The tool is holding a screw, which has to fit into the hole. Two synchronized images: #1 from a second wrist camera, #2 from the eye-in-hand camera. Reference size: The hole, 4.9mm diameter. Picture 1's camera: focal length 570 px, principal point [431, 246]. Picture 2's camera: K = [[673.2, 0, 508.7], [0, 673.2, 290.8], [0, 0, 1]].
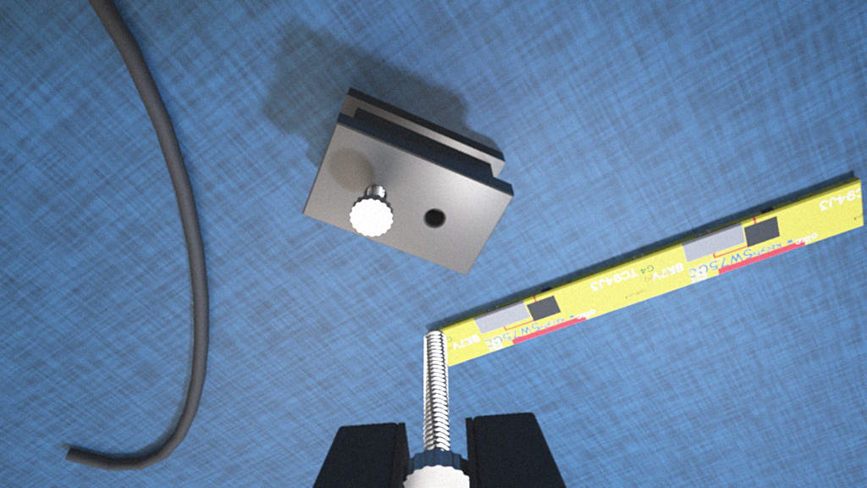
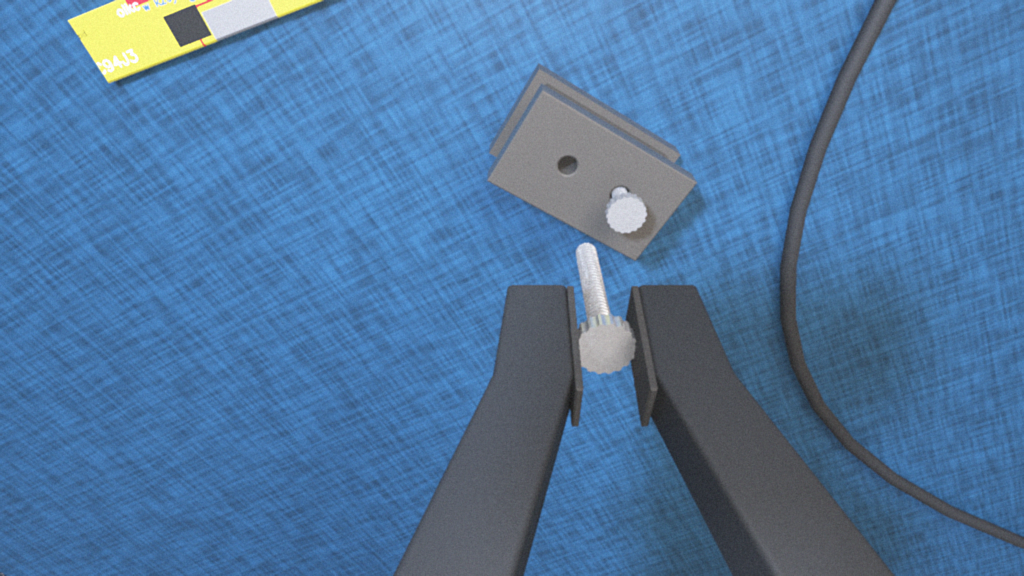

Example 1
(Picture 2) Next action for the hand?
It's lined up and straight, so guide it straight in.
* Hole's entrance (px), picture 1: [434, 218]
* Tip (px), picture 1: [435, 336]
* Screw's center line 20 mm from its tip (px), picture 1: [436, 424]
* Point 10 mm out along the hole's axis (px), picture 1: [435, 239]
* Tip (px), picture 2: [585, 251]
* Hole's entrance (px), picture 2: [567, 166]
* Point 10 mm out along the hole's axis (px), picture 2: [570, 182]
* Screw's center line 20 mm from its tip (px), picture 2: [597, 309]
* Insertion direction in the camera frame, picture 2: [0.00, -0.53, 0.85]
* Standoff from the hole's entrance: 43.8 mm
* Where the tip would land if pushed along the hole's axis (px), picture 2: [568, 165]
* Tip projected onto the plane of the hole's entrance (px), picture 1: [433, 218]
